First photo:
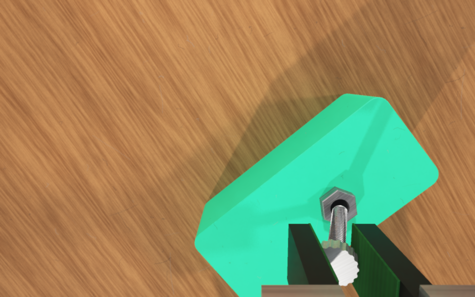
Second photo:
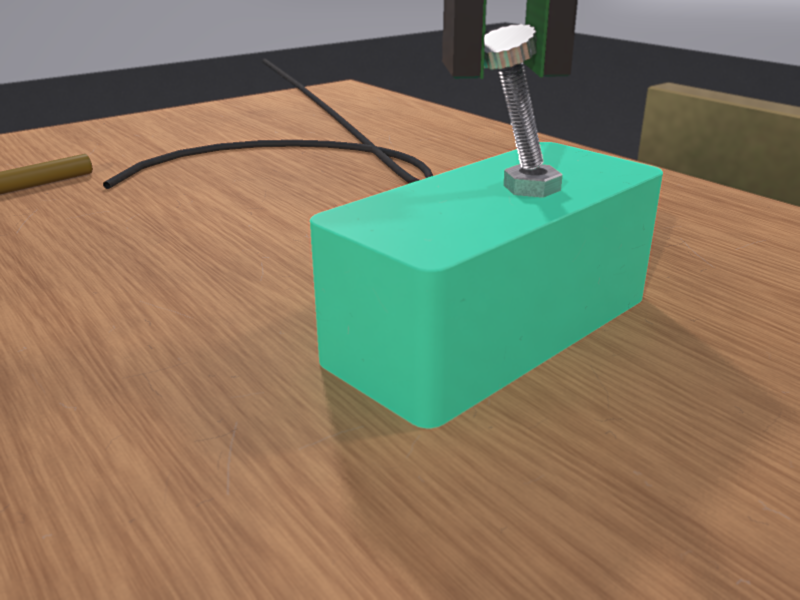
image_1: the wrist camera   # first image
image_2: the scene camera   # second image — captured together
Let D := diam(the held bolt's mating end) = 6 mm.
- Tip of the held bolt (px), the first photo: (340, 211)
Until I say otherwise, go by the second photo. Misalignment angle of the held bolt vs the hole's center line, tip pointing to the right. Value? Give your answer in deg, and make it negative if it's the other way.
15
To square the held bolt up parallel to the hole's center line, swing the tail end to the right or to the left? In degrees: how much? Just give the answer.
15° right
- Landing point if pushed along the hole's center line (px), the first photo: (338, 209)
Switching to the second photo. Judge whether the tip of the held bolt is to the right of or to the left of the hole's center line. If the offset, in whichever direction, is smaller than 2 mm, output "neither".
neither
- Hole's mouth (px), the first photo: (339, 208)
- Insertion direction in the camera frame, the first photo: [0.00, -0.18, 0.98]
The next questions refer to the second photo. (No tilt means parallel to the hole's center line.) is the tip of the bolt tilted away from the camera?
yes
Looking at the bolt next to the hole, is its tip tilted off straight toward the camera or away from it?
Its tip is tilted off away from the camera.
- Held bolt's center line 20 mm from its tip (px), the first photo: (336, 240)
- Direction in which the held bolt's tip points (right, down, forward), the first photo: [0.30, -0.33, 0.90]
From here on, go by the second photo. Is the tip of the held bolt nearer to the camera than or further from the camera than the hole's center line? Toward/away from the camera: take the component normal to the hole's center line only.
Nearer
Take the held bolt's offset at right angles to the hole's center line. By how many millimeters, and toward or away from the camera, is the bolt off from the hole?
0.7 mm toward the camera.
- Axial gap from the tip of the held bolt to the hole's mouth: 2.1 mm
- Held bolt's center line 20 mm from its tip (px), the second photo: (517, 94)
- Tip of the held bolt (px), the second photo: (532, 164)
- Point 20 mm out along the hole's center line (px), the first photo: (356, 228)
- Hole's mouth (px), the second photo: (533, 170)
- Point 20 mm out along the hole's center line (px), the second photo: (539, 94)
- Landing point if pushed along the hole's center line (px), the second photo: (531, 171)
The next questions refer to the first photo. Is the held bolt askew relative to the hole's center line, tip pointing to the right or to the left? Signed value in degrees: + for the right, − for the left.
18
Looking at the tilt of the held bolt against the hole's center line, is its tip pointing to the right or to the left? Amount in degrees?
18° right
